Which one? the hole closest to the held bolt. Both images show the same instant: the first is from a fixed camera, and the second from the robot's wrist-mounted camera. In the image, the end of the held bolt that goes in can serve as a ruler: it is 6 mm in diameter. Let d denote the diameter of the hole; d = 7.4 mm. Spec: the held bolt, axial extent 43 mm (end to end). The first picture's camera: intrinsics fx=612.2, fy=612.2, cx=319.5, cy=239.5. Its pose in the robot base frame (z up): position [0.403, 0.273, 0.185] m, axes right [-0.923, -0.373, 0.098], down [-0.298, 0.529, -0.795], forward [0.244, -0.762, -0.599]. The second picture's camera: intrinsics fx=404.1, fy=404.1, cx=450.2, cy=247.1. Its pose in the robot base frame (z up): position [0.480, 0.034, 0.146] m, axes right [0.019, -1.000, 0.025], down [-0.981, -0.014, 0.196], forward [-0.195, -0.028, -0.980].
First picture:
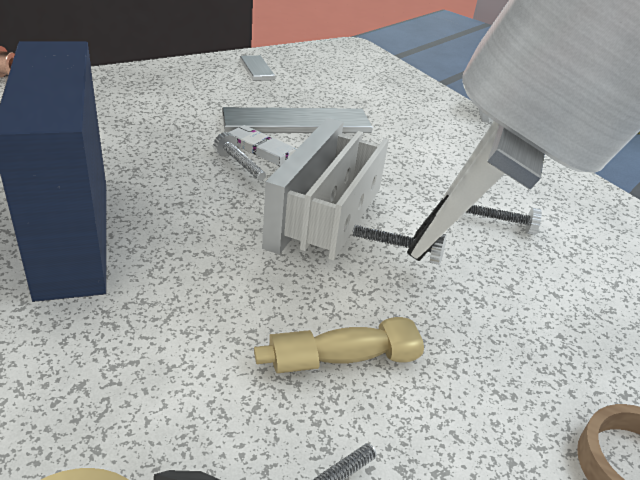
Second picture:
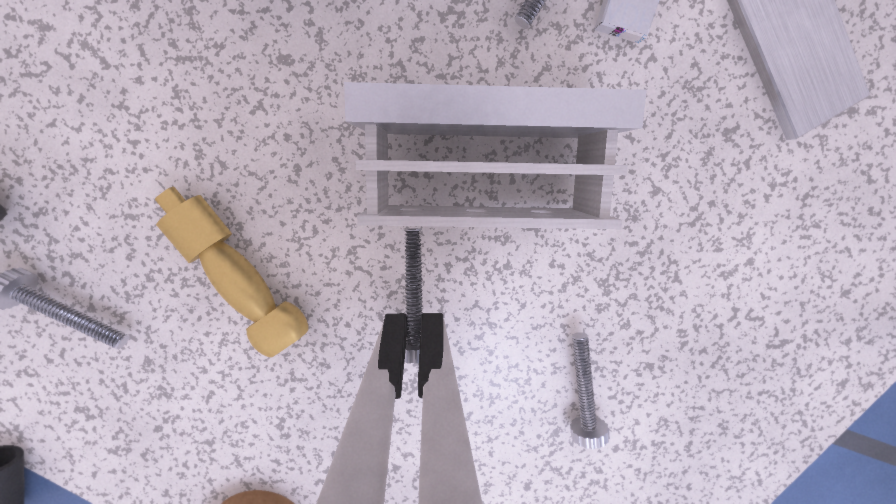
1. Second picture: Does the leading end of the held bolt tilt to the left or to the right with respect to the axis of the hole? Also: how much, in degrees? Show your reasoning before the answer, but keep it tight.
Leading end at (413, 228)
30 mm back along its center line: (414, 318)
If it were straight, that would be at (412, 316)
The difference has a component of 1.3 px to the right
At about 2.99 px/mm, that's 1.3 / 2.99 = 0.4 mm
Its back end leans asin(0.4 / 30) = 1° that way, so its leading end points to the left
Final answer: Left, 1°

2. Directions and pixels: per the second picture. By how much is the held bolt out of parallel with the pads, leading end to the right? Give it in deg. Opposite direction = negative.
0

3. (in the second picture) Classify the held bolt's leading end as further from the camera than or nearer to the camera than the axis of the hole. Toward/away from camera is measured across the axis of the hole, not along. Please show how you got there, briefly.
The second picture: leading end at (413, 228), hole at (411, 217)
The first picture: leading end at (354, 230), hole at (347, 223)
Let g be the gap along the axis, d the offset away from the second picture's camera, and s the offset to the right in the second picture
s ≈ 0.3 mm
In the second picture it looks 3.5 mm out along the axis: 0.99 g - 0.12 d = 3.5
In the first picture it looks 2.4 mm across the axis (down is positive): 0.85 d - 0.53 s = 2.4
Solving: g = 3.9 mm, d = 3.0 mm
Final answer: Further

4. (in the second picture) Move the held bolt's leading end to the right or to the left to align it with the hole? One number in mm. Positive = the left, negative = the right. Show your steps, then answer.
Leading end at (413, 228), hole at (411, 217)
Gap along the axis ≈ 3.9 mm
Pushed straight in, it lands at (413, 216)
Its miss has a component of 1.1 px to the right
Scale that way ≈ 3.14 px/mm
Offset = 1.1 / 3.14 = 0.4 mm
Final answer: 0.4

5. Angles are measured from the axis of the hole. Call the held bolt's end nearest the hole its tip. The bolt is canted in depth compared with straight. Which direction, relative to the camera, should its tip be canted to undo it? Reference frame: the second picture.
Toward the camera
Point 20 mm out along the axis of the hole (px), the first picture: (387, 235)
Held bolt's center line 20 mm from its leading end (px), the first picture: (394, 239)
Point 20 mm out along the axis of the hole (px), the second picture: (411, 279)
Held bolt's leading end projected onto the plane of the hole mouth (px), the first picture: (346, 228)
